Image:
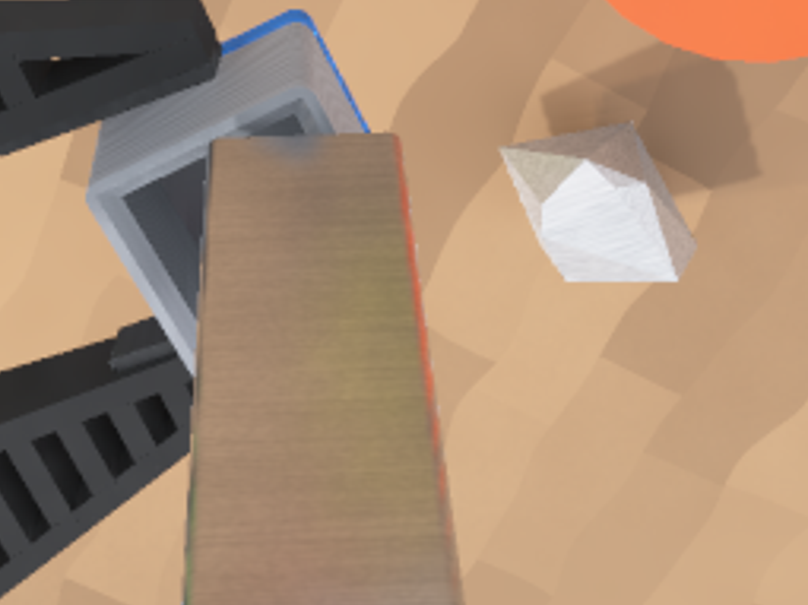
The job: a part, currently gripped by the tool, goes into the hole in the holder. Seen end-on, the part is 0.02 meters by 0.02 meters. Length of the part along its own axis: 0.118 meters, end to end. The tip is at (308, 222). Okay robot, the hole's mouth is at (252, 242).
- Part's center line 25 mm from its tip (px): (313, 345)
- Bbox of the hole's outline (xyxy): [120, 119, 381, 357]
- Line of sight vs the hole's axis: 24°
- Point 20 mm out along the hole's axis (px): (251, 326)
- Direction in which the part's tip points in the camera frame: [-0.07, -0.56, 0.83]
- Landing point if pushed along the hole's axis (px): (307, 214)
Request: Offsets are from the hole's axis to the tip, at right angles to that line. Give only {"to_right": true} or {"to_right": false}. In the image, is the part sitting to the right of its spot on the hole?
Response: {"to_right": true}
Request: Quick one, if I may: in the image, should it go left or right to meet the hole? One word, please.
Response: left
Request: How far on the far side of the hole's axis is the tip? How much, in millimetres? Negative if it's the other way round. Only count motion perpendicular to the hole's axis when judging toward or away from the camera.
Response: -3.2
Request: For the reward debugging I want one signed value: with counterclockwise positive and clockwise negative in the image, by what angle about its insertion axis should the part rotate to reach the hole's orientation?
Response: 25°
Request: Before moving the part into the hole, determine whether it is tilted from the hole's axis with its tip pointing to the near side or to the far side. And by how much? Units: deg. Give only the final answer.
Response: 4° to the near side
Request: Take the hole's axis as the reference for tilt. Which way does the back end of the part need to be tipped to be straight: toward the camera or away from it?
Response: The back end needs to be tipped toward the camera.
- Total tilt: 4°
